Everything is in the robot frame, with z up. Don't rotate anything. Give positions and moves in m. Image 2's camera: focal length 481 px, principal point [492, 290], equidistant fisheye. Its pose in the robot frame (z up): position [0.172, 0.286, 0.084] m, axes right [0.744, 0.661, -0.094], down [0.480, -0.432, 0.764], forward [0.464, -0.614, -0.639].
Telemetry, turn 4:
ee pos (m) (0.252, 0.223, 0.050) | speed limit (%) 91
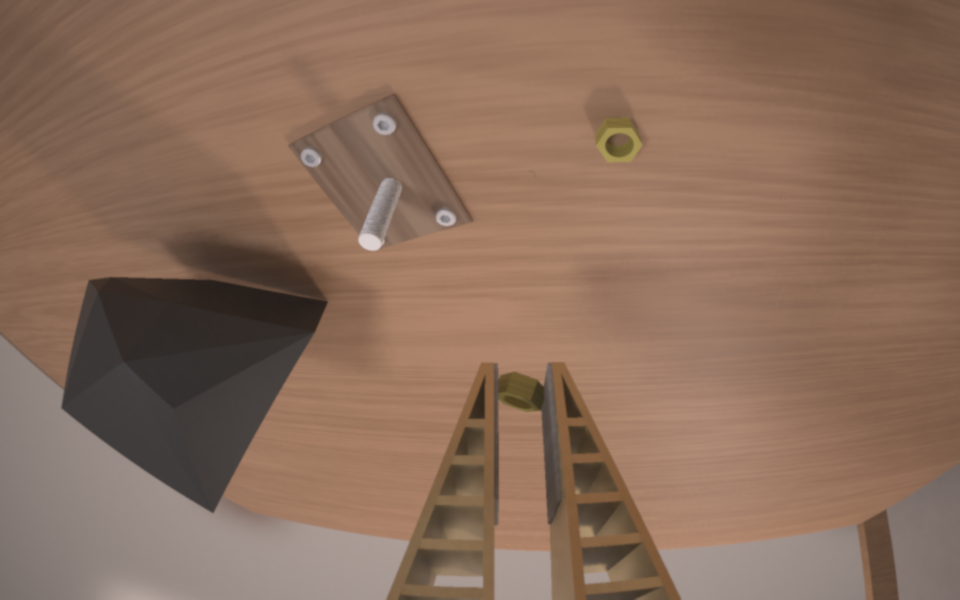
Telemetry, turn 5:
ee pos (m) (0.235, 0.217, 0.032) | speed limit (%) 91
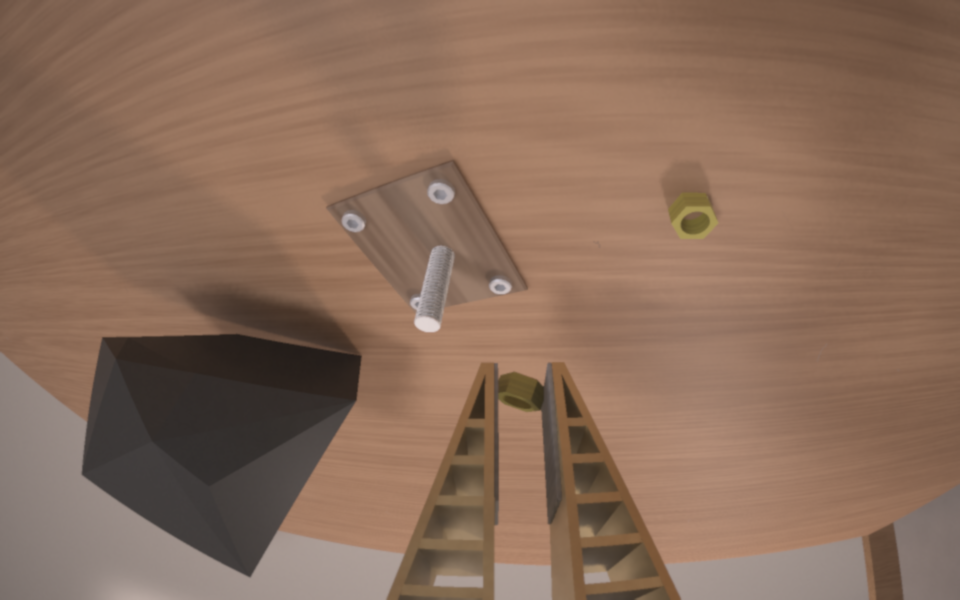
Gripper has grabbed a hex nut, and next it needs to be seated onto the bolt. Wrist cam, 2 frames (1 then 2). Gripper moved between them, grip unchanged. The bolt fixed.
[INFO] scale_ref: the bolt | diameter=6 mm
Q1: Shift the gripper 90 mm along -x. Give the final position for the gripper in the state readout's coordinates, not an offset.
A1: (0.145, 0.217, 0.032)
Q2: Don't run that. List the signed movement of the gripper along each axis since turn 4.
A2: (-0.017, -0.006, -0.018)
